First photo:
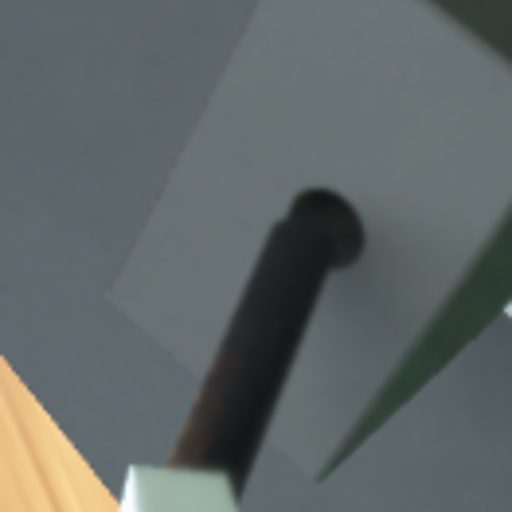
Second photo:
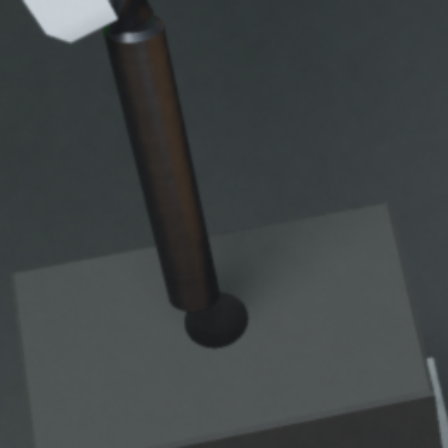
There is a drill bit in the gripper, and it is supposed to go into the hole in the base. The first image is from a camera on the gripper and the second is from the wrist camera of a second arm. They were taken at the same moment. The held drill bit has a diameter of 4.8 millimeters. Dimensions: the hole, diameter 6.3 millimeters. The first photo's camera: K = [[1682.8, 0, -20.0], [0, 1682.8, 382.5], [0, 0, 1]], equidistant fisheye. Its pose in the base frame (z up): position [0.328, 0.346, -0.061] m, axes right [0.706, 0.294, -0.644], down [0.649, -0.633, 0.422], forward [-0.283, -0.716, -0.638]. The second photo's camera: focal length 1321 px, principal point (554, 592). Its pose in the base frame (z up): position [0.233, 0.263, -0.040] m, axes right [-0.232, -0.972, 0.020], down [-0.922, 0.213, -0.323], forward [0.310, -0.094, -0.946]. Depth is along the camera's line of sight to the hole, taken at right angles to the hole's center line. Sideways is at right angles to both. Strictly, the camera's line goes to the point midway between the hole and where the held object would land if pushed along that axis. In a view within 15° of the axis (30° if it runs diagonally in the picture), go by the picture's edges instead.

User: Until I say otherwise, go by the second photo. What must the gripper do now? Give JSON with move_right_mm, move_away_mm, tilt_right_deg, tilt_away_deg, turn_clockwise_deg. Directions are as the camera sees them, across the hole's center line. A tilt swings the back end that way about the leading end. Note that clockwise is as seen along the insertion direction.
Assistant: {"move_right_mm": 1.1, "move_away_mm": -0.3, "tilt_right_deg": -9, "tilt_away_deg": -19, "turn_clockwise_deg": 0}
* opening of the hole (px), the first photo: (325, 229)
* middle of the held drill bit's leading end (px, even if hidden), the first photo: (303, 239)
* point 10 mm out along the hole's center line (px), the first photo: (250, 283)
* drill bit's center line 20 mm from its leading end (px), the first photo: (218, 445)
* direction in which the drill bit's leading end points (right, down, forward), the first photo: [0.39, -0.67, 0.63]
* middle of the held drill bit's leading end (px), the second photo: (195, 300)
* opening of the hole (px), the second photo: (216, 320)
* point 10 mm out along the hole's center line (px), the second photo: (192, 263)
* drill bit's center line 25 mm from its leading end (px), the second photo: (138, 50)
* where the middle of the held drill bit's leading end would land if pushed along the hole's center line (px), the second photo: (205, 321)
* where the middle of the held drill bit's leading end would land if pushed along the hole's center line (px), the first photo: (333, 218)
